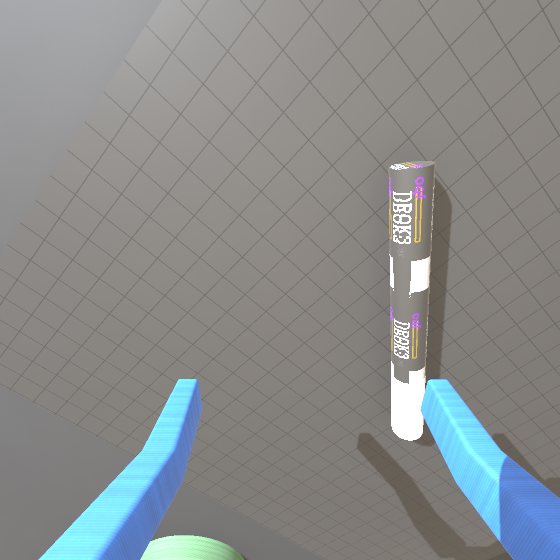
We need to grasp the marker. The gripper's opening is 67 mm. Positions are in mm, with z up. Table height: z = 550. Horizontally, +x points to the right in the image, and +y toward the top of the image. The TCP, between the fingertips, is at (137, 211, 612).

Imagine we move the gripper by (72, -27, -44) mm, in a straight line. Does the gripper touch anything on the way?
No.
